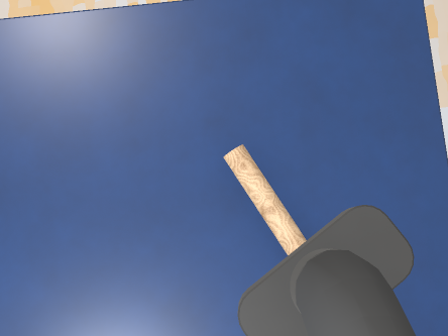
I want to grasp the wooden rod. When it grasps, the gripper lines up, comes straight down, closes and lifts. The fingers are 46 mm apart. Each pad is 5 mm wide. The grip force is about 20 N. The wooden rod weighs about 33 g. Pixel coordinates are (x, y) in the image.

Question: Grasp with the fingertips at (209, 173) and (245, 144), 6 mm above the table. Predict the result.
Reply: It's held firmly, and lifts cleanly.
